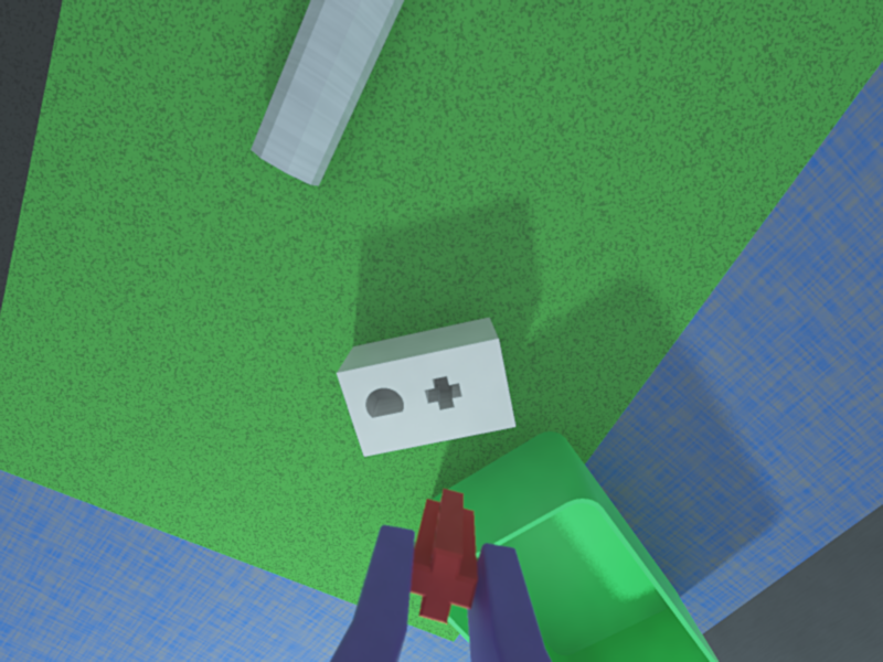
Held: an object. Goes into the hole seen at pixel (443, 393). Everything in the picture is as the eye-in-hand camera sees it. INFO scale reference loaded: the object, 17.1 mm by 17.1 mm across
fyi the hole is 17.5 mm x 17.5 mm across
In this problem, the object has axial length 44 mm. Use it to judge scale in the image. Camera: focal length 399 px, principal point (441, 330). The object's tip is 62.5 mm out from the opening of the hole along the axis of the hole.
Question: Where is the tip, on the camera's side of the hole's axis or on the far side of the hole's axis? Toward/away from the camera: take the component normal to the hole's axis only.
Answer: Far side
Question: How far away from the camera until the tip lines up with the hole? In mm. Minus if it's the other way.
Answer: -16.2
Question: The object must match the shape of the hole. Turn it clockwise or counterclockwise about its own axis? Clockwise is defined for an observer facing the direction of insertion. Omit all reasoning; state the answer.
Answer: Counterclockwise
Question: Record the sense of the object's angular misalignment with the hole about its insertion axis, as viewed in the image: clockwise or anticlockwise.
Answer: clockwise
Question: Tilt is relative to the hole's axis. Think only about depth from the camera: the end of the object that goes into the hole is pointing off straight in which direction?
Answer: Away from the camera
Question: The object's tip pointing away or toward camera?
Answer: away
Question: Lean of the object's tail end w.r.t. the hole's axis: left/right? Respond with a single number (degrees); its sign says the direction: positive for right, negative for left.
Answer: -3
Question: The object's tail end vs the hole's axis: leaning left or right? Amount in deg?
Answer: Left, 3°
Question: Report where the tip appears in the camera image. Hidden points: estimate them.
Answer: (448, 513)
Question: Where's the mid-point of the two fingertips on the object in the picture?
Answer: (441, 565)
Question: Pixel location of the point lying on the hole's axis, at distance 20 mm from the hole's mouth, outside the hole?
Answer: (443, 413)
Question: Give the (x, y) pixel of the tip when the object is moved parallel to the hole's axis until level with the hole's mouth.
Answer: (446, 422)
